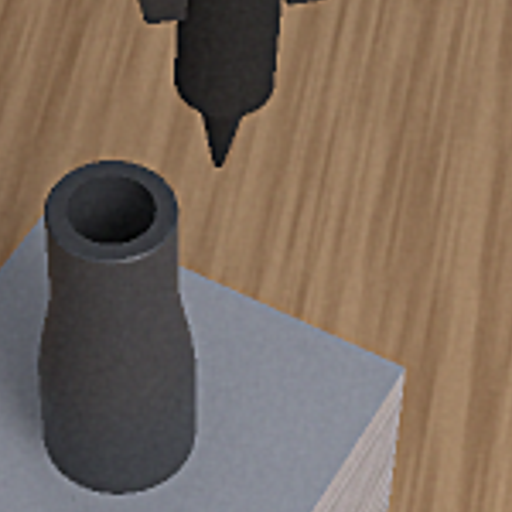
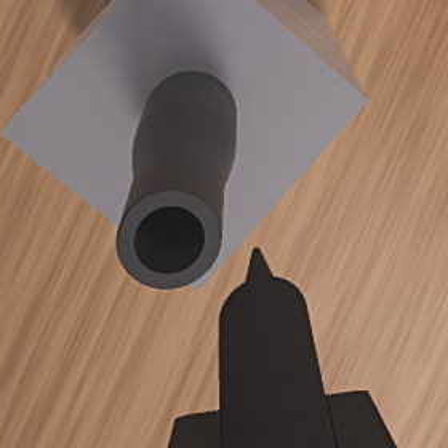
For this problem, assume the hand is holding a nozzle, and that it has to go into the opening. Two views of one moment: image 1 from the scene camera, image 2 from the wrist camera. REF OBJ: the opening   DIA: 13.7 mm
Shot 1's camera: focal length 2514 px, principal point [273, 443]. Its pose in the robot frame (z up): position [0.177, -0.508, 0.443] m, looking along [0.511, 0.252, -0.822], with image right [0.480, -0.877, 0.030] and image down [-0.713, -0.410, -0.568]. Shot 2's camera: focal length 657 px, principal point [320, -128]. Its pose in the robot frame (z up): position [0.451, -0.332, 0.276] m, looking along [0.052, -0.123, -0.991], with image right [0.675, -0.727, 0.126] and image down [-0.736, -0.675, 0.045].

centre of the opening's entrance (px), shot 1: [111, 209]
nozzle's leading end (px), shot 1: [218, 162]
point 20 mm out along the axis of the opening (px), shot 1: [108, 120]
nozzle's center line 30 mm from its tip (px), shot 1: [228, 21]
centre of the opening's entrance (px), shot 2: [169, 240]
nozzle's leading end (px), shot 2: [256, 251]
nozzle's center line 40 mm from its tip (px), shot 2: [276, 441]
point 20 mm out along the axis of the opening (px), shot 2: [157, 312]
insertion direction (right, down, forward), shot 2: [-0.13, -0.05, 0.99]
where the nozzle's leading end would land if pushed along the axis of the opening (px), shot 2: [255, 232]
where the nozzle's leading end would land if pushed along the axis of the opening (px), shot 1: [218, 189]

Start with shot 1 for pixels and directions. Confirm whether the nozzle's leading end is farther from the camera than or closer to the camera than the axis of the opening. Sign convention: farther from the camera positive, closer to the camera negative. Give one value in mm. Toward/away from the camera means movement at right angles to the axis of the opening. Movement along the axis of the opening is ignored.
+4

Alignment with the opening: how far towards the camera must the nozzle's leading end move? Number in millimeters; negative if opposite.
+4

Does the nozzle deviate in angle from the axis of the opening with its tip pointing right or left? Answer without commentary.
left

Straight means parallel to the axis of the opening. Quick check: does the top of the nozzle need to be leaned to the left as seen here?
Yes.
